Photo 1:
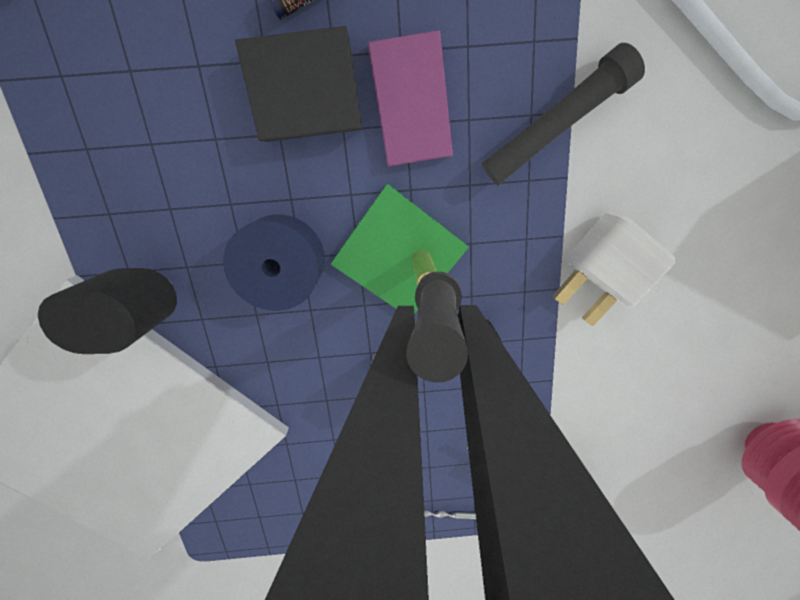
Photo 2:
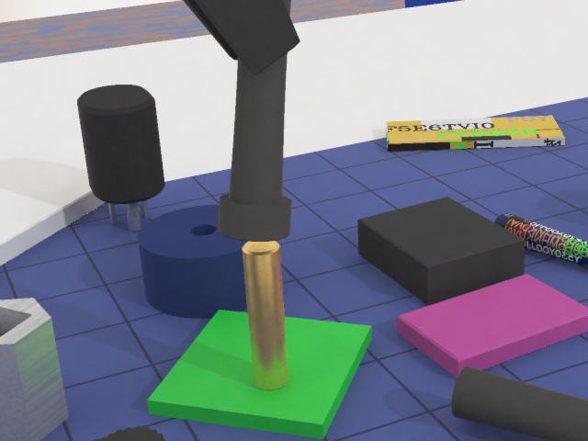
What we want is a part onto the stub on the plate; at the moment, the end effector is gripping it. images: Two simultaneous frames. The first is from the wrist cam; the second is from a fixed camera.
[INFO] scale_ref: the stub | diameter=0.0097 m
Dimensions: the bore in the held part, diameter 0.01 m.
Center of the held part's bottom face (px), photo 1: [438, 293]
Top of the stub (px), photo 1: [429, 283]
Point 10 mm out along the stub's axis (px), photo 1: [431, 292]
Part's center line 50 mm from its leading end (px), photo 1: [437, 325]
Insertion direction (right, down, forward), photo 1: [-0.05, -0.36, 0.93]
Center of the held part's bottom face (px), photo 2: [254, 232]
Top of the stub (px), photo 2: [260, 245]
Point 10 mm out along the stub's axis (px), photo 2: [257, 209]
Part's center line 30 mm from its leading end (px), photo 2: [259, 113]
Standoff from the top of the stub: 5.2 mm
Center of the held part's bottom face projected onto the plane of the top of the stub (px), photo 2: [255, 251]
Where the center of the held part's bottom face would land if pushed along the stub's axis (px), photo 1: [436, 289]
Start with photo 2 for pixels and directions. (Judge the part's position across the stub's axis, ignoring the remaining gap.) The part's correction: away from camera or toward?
Away from the camera.
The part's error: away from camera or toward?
Toward the camera.
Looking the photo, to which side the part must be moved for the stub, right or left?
Right
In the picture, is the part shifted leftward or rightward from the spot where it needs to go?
It's shifted leftward.
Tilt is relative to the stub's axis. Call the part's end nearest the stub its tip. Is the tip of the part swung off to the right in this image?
No.
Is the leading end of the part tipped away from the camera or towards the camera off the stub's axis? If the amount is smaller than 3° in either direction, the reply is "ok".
Towards
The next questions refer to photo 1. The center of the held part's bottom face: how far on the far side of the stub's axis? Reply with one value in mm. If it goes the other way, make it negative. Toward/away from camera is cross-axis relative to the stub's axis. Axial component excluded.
+3.2
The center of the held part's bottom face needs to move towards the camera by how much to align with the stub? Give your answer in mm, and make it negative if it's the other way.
+3.2
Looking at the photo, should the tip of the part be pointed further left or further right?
It should be pointed further left.
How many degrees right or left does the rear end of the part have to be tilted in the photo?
4° right.
